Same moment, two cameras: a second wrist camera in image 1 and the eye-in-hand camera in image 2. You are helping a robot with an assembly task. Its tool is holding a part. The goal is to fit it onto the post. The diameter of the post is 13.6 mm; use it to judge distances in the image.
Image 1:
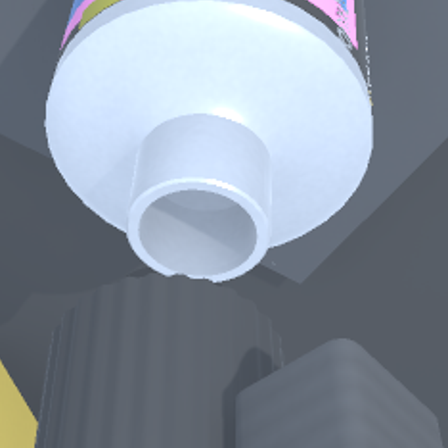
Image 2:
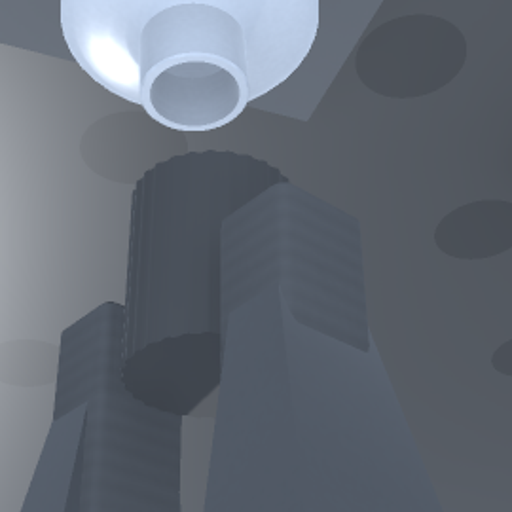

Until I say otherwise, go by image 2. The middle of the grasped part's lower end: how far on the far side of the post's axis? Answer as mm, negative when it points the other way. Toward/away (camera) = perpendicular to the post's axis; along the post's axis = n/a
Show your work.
Image 2: leading end at (214, 201), post at (195, 94)
Image 1: leading end at (166, 360), post at (197, 234)
Let g be the gap along the axis, d the offset away from image 2's camera, and s the offset to the right in image 2
s ≈ 1.6 mm
In image 2 it looks 12.4 mm out along the axis: 0.7 g + 0.72 d - 0.01 s = 12.4
In image 1 it looks 10.2 mm out along the axis: 0.71 g - 0.7 d - 0.05 s = 10.2
Solving: g = 16.1 mm, d = 1.6 mm
=> 1.6

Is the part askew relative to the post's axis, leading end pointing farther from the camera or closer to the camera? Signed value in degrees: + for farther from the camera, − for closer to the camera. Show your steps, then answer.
If it were straight, the part would be seen about 50° from end-on
It's seen about 54° from end-on
Its tail end leans 54 - 50 = 4° farther from the camera, so its leading end points closer to the camera
=> -4

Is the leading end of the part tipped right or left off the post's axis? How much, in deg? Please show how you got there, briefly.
Leading end at (214, 201)
20 mm back along its center line: (212, 353)
If it were straight, that would be at (222, 346)
The difference has a component of 10.5 px left
At about 9.51 px/mm, that's 10.5 / 9.51 = 1.1 mm
Its tail end leans asin(1.1 / 20) = 3° that way, so its leading end points right
=> 3° right

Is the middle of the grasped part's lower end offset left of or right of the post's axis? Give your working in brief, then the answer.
Leading end at (214, 201), post at (195, 94)
Gap along the axis ≈ 16.1 mm
Pushed straight on, it lands at (208, 103)
Its miss has a component of 13.3 px right
Scale that way ≈ 8.08 px/mm
Offset = 13.3 / 8.08 = 1.6 mm
=> Right
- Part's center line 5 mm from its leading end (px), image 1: (164, 410)
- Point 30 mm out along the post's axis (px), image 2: (204, 290)
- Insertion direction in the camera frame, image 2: [-0.10, -0.76, 0.64]
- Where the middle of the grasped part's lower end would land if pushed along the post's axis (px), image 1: (182, 218)
